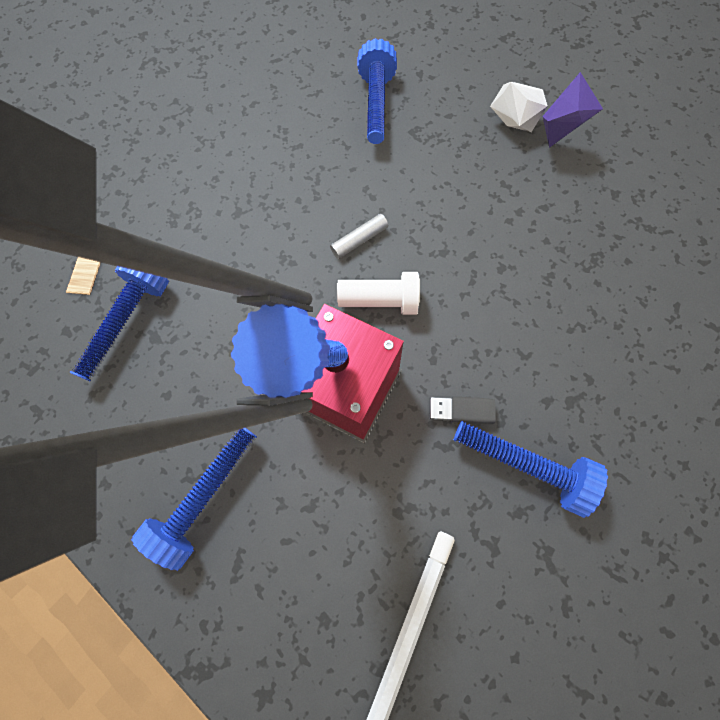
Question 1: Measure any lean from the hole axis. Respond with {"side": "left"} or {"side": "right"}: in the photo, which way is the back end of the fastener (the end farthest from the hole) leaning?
{"side": "left"}

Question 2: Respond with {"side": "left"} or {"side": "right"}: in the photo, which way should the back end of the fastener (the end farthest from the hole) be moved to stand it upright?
{"side": "right"}

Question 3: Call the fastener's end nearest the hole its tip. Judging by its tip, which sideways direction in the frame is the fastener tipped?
Right

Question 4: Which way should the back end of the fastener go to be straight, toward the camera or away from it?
Away from the camera, by 16°.

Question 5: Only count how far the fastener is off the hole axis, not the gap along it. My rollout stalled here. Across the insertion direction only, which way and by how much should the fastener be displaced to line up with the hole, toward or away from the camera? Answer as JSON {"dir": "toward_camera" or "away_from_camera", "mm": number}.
{"dir": "away_from_camera", "mm": 1.2}
